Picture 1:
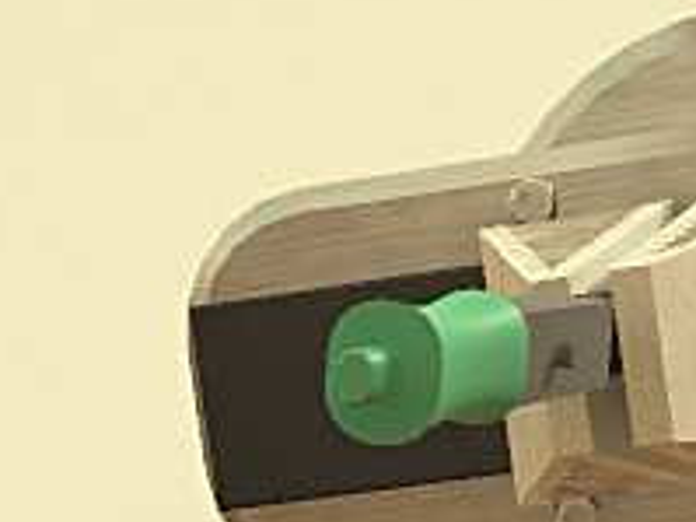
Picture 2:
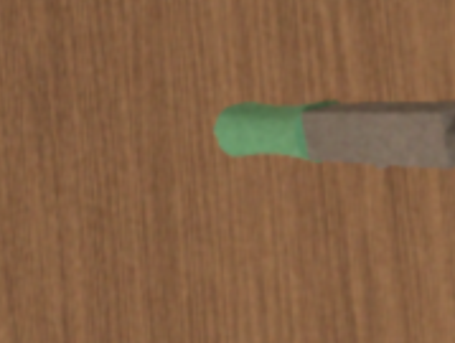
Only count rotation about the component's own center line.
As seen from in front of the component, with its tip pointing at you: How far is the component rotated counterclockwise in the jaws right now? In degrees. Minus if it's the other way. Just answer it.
-14
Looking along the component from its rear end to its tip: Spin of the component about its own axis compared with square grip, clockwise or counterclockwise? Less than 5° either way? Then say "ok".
counterclockwise
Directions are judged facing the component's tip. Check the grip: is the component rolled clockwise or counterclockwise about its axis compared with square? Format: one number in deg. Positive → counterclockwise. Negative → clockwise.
-14
